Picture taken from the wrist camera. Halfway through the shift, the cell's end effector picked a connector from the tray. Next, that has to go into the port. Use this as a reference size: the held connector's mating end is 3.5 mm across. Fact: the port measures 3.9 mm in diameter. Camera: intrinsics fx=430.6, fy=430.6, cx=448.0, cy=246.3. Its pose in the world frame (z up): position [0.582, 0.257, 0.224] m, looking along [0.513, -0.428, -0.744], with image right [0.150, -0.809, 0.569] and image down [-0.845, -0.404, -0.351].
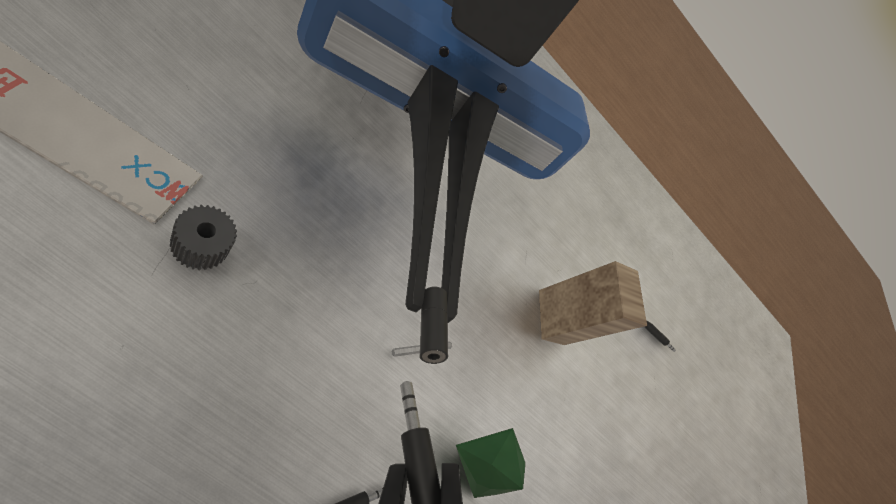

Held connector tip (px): (405, 383)
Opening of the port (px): (433, 356)
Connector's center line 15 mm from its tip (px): (415, 437)
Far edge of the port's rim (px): (433, 359)
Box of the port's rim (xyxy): [427, 353, 440, 359]
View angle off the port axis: 59.8°
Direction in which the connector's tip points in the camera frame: [-0.23, -0.73, 0.64]
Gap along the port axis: 10.4 mm
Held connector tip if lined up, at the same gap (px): (433, 388)
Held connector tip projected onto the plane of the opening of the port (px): (407, 350)
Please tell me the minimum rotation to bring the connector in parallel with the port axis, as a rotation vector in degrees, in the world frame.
[-3, -5, -11]
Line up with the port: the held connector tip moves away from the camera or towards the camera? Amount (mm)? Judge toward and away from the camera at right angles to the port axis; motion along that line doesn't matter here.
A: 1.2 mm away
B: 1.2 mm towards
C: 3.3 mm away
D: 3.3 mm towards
C
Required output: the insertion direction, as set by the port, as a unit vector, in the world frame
[0.96, 0.00, -0.28]
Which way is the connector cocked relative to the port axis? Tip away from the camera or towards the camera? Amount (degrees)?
Towards, 2.3°
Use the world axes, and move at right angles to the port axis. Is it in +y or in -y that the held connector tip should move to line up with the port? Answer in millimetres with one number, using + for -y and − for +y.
8.4
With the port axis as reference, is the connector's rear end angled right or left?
Right
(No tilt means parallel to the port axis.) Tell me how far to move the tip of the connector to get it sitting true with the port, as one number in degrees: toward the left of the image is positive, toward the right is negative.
-12.7°
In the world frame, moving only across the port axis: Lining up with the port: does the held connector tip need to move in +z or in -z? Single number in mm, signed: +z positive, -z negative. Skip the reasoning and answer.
1.4
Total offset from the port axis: 8.5 mm
